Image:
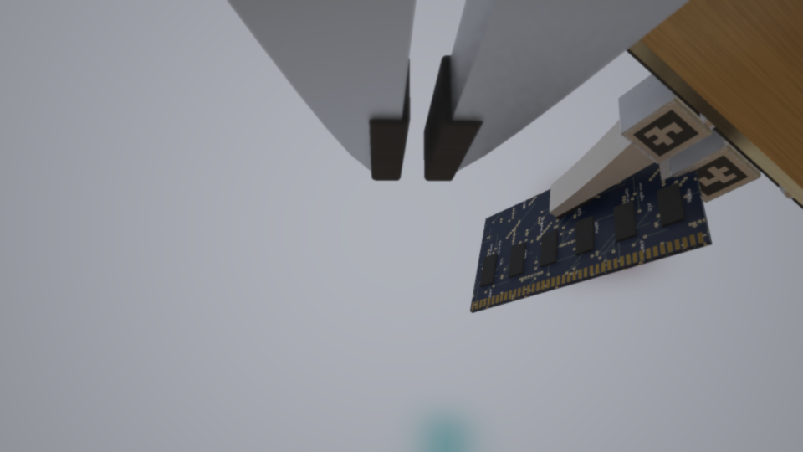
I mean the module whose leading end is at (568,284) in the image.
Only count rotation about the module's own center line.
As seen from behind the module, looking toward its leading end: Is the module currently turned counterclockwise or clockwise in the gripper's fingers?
counterclockwise
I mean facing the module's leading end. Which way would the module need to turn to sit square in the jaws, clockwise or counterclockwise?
counterclockwise
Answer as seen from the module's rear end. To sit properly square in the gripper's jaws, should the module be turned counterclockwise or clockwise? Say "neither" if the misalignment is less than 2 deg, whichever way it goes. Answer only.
clockwise
